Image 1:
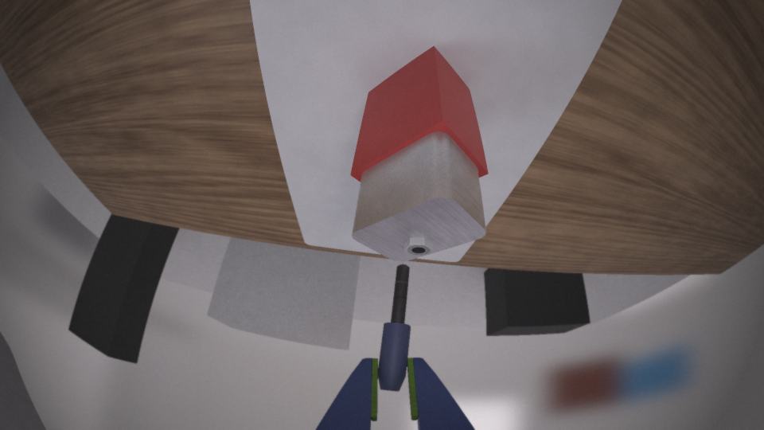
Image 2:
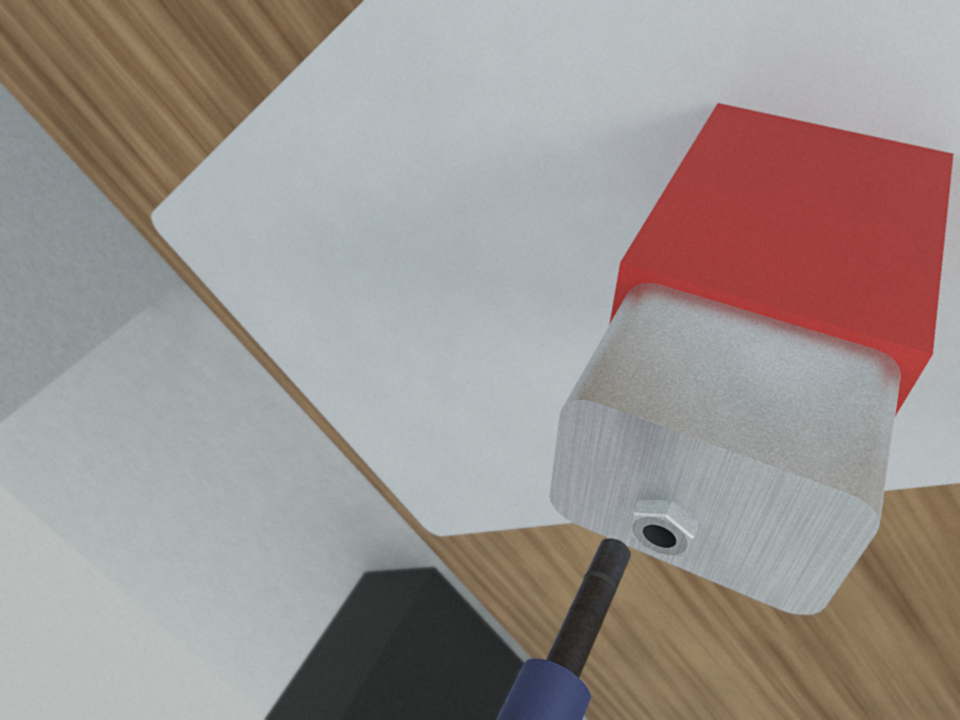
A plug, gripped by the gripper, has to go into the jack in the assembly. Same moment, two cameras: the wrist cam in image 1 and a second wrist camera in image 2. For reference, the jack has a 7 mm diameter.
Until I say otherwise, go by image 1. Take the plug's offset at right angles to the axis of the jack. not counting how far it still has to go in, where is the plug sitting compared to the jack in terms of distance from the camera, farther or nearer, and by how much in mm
farther, 1.7 mm
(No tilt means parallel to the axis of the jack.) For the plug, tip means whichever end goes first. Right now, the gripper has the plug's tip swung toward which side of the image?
Right
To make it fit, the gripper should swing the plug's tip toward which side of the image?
Left
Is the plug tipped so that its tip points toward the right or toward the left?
Its tip points toward the right.
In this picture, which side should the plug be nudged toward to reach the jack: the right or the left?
It should be nudged toward the right.
